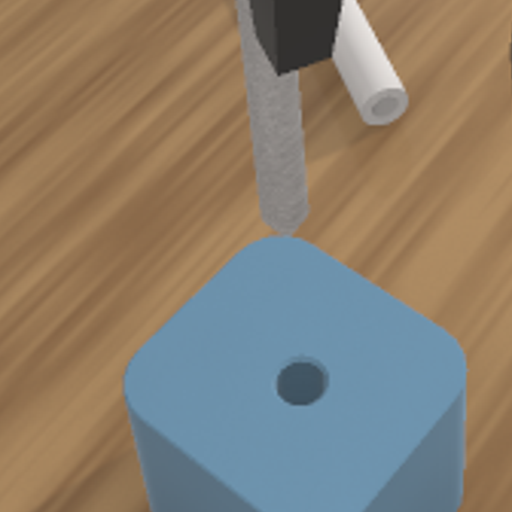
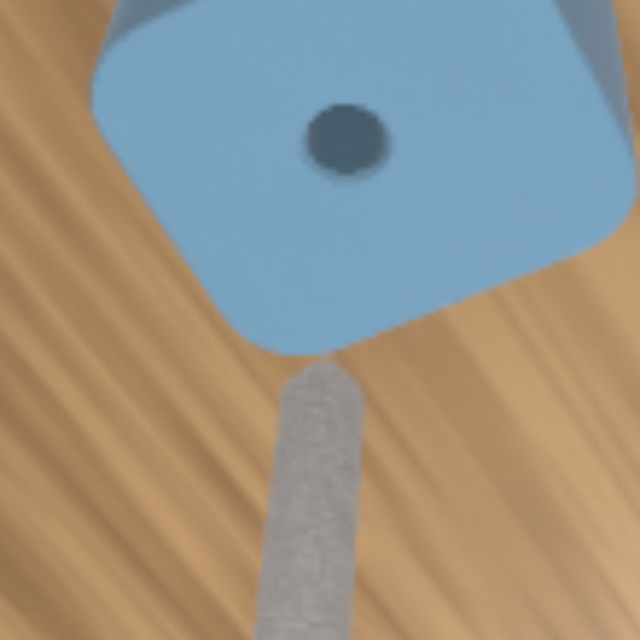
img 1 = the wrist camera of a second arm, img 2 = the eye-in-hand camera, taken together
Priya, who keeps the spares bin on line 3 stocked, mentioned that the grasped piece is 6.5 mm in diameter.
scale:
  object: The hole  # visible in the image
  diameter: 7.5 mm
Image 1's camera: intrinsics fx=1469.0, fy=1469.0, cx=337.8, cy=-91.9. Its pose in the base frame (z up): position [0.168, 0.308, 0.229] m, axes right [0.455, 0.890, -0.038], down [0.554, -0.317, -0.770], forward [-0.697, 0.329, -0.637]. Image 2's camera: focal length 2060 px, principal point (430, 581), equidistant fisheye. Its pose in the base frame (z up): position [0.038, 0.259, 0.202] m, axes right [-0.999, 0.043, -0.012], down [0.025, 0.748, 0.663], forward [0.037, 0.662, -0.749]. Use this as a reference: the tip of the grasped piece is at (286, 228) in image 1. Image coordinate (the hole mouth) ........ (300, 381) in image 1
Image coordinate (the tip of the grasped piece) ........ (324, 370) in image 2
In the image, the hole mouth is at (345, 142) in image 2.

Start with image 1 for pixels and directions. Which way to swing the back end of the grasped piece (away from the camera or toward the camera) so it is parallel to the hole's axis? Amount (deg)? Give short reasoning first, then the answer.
Tip at (286, 228)
30 mm back along its center line: (271, 72)
If it were straight, that would be at (271, 72)
The difference has a component of 0.1 px toward the camera
At about 5.95 px/mm, that's 0.1 / 5.95 = 0.0 mm
Its back end leans asin(0.0 / 30) = 0° that way
So: 0 deg
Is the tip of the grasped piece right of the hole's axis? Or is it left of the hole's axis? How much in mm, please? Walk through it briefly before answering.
Tip at (286, 228), hole at (300, 381)
Gap along the axis ≈ 36.0 mm
Pushed straight in, it lands at (300, 380)
Its miss has a component of 0.7 px right
Scale that way ≈ 6.69 px/mm
Offset = 0.7 / 6.69 = 0.1 mm
So: right, 0.1 mm
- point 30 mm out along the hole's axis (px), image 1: (288, 257)
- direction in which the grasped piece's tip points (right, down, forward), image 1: [0.04, 0.77, 0.64]
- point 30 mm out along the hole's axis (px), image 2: (328, 325)
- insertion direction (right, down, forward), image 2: [0.01, -0.66, 0.75]
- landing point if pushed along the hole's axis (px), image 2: (345, 144)
